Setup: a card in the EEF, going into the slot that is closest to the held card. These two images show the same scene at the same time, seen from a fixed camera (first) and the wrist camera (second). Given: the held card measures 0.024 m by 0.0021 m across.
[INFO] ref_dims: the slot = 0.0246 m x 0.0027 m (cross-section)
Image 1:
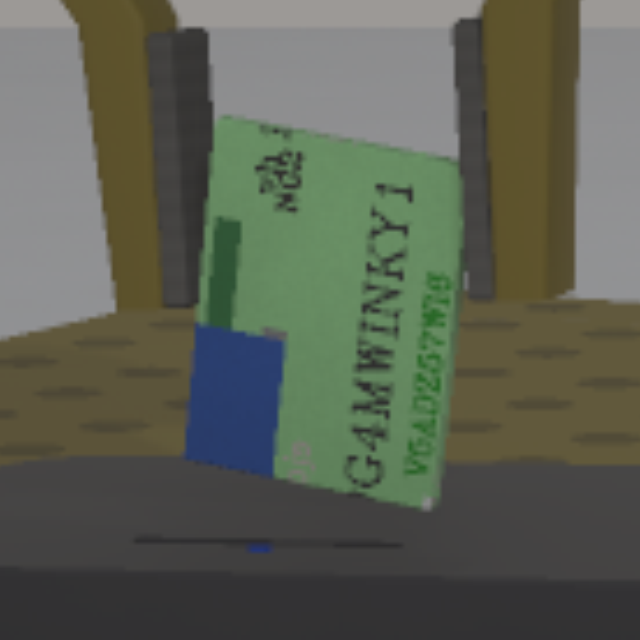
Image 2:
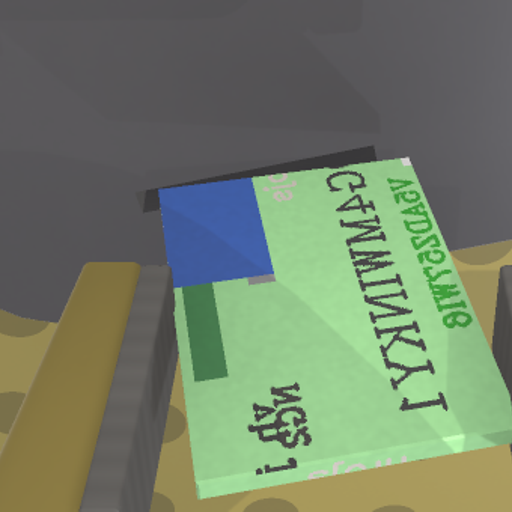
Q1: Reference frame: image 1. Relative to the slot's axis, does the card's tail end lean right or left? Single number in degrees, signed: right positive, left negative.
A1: 6.2
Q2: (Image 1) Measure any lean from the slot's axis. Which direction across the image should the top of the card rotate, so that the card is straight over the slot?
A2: Left
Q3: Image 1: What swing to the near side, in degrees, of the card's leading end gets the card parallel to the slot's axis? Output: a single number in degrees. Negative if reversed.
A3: 7.7
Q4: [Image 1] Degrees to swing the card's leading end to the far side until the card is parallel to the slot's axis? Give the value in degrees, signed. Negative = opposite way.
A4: -7.7
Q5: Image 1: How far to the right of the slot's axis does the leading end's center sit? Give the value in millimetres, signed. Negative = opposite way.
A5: 4
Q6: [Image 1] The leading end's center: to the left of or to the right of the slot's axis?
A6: Right
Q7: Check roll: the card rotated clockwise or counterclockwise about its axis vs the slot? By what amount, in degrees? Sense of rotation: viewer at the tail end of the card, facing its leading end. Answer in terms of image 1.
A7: 11.1° clockwise
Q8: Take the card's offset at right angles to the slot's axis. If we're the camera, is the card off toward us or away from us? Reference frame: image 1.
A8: away from us
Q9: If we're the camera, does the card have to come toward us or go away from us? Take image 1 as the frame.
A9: toward us
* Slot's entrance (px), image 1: (267,542)
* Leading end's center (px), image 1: (310,482)
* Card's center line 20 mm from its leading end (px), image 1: (332,270)
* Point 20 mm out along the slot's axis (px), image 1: (264,323)
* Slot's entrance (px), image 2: (256,179)
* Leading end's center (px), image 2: (285,180)
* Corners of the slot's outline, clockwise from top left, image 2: (134,192), (373,145), (378,166), (142,213)
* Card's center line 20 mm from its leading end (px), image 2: (329,337)
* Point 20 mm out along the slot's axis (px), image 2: (256,315)
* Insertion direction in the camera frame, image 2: [-0.06, -0.56, 0.83]
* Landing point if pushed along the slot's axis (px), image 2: (284,150)
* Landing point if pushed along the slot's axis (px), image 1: (311,537)
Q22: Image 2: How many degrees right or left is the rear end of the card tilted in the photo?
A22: 8.6° right.
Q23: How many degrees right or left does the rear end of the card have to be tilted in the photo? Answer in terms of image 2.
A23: 8.6° left.
